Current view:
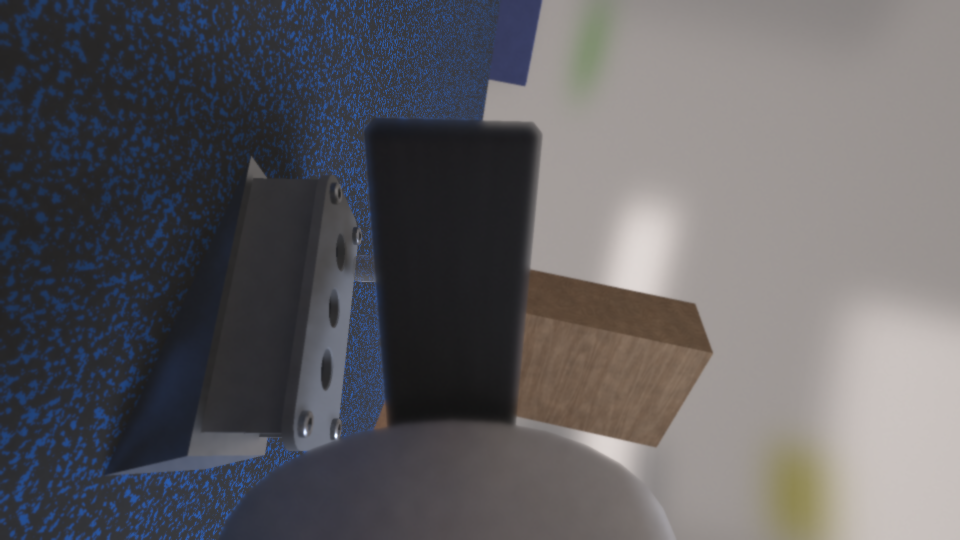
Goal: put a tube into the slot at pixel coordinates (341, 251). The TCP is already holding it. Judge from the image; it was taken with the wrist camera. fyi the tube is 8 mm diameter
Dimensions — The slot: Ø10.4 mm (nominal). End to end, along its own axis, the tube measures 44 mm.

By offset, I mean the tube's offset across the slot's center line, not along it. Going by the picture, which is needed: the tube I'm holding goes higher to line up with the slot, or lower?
higher

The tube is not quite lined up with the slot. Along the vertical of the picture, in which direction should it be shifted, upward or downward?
Upward

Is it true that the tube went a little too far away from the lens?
Yes

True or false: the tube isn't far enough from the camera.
False
